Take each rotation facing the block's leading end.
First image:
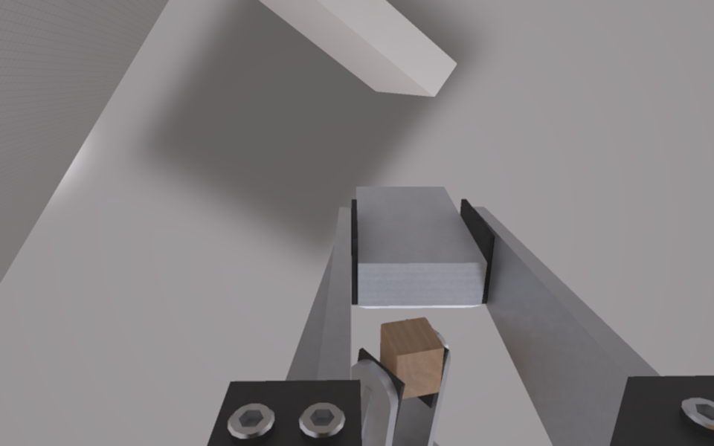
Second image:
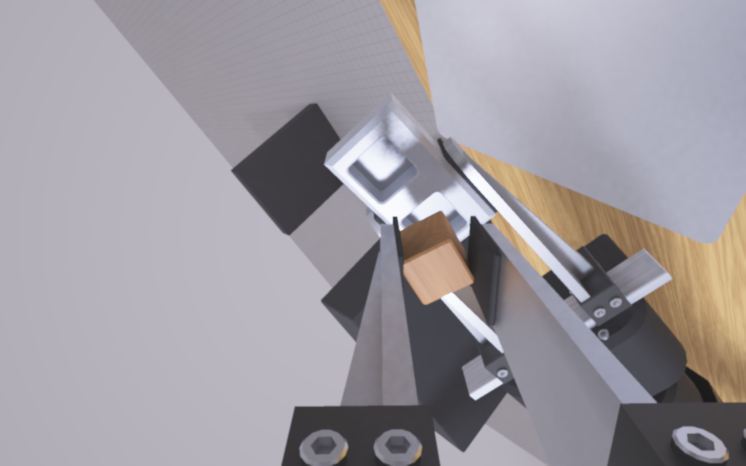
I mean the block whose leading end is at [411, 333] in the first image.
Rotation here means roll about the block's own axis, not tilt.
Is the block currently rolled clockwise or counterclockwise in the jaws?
clockwise
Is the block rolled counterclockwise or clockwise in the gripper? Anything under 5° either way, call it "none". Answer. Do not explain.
clockwise
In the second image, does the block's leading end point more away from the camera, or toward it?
away
